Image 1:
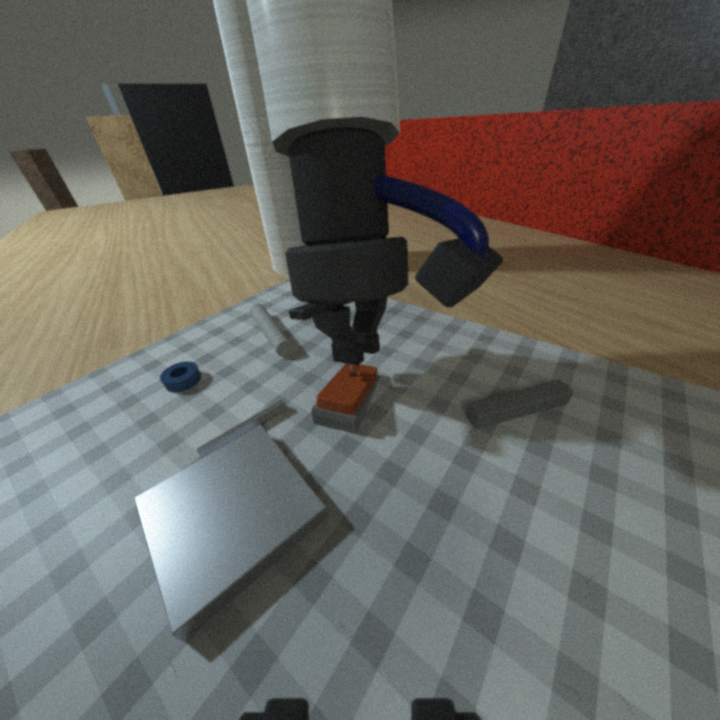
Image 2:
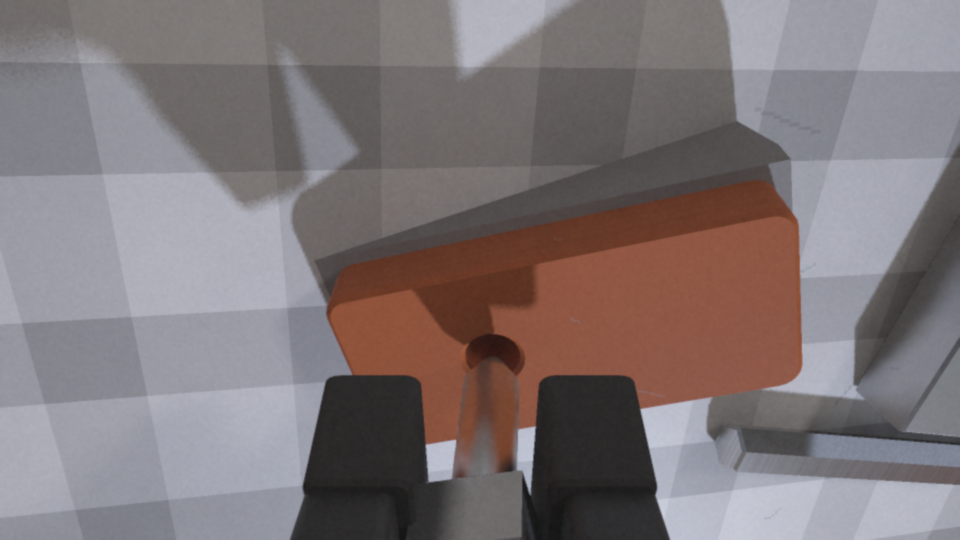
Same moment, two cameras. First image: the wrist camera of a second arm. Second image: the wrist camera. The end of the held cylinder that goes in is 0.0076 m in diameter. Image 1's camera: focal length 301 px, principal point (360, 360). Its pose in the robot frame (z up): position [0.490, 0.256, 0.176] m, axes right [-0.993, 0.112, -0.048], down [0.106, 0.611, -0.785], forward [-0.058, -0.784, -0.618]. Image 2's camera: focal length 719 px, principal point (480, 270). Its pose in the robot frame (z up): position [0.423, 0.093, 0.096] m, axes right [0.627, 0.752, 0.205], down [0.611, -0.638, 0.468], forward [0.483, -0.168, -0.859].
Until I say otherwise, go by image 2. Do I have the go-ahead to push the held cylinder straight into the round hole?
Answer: No. Swing the held cylinder's tail end 2.1 deg right, pivoting on its leading end. Then guide it straight in.
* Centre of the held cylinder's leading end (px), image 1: (354, 373)
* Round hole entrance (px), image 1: (354, 374)
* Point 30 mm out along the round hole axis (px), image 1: (355, 340)
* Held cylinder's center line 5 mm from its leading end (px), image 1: (354, 367)
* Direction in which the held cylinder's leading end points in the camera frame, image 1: [-0.04, 0.92, 0.39]
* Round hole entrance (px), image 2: (492, 359)
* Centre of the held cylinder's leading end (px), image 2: (492, 364)
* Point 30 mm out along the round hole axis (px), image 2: (489, 537)
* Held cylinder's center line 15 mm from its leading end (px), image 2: (486, 443)
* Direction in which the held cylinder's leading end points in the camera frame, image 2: [0.06, -0.54, 0.84]
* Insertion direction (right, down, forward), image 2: [0.03, -0.53, 0.85]
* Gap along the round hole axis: 1.3 mm
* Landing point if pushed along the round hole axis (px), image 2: (492, 358)
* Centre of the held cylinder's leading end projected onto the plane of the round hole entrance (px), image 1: (354, 374)

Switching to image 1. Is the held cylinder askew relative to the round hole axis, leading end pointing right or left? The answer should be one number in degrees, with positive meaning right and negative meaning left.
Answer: -0.6
